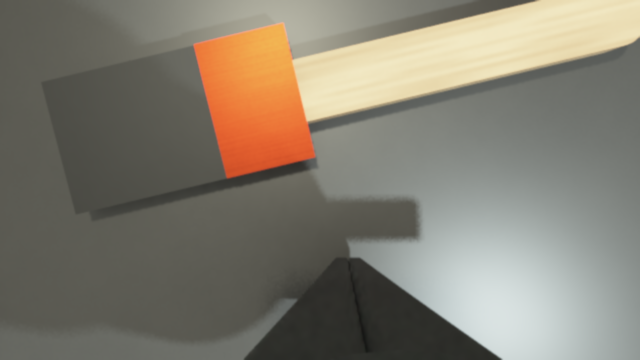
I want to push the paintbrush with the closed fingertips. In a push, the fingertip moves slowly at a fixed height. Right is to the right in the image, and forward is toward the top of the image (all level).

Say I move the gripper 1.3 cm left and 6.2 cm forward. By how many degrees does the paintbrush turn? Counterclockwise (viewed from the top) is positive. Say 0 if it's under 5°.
0
